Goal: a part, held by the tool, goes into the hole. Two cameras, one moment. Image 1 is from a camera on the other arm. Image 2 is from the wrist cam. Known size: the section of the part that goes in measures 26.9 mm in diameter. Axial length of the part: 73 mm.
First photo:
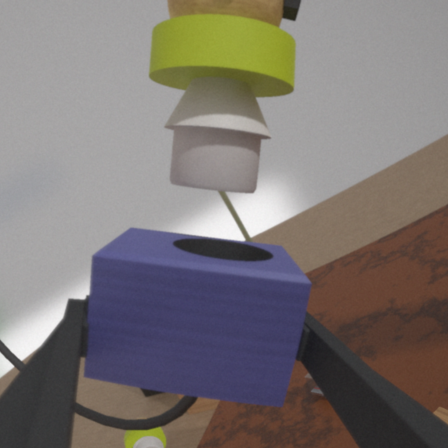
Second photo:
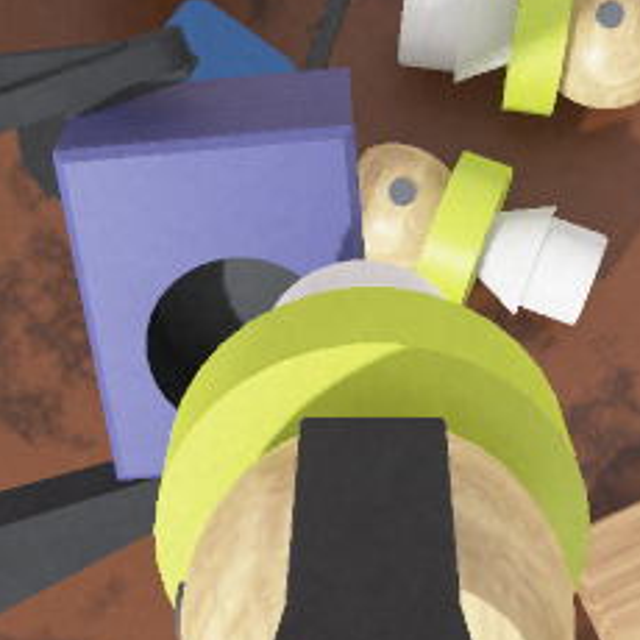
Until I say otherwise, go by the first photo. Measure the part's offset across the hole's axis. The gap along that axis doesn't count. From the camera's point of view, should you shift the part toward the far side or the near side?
The near side
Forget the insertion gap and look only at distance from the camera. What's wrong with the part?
Too far from the camera.
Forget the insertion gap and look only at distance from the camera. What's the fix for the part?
Move it toward the camera.
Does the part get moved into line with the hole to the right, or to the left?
right
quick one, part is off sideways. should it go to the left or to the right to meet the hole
to the right
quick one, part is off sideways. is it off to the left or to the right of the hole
to the left
